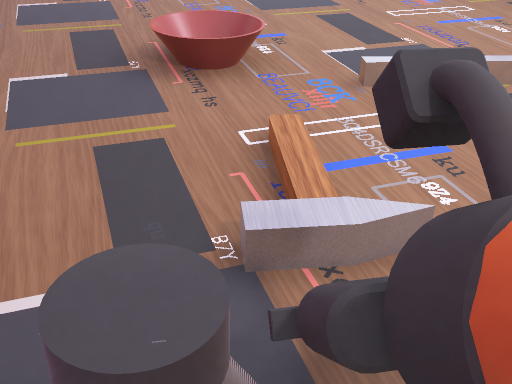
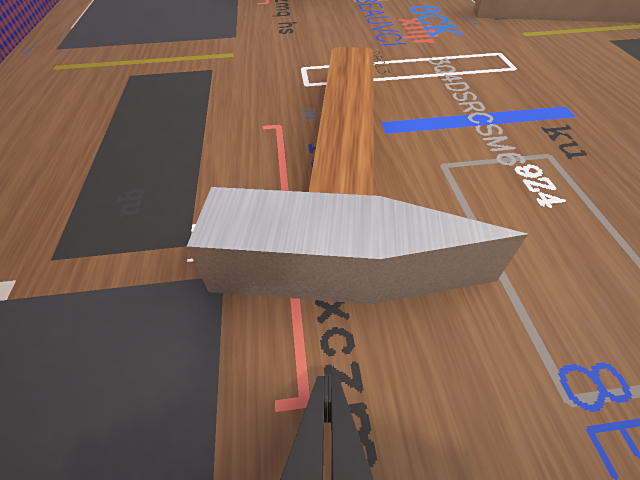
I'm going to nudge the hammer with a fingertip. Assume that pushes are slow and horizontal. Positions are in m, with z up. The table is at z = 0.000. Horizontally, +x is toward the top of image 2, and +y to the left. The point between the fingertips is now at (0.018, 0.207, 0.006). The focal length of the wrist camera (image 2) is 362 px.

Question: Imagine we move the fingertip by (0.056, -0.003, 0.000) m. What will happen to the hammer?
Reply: It slides along with almost no turn.
